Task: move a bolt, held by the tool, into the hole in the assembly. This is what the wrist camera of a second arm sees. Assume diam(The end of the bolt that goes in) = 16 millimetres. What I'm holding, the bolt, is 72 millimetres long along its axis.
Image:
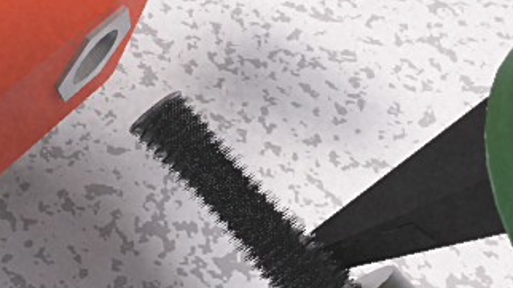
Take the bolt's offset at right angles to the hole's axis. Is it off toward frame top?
No

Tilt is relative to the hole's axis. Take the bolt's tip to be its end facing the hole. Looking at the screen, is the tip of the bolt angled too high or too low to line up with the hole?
Too high
